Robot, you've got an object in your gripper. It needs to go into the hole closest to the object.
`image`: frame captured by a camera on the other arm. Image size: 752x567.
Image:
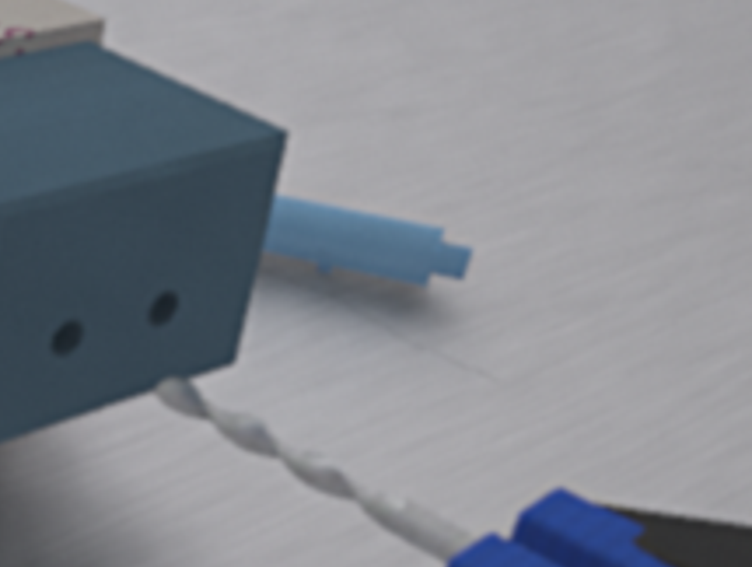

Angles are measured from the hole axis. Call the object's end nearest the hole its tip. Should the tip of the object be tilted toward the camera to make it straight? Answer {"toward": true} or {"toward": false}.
{"toward": false}
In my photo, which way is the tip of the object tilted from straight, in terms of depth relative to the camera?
Toward the camera
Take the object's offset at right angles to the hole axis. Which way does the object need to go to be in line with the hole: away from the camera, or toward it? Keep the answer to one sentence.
It needs to go toward the camera.
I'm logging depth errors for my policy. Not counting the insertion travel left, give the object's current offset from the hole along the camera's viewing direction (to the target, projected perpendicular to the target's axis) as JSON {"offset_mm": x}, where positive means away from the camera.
{"offset_mm": 2.3}
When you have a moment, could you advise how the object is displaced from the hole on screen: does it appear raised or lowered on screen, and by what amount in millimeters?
Raised, 1.5 mm
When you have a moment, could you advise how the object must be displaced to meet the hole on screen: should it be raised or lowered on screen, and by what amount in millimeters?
Lowered, 1.5 mm
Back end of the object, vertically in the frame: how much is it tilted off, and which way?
4°, up
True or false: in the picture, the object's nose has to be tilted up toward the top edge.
True
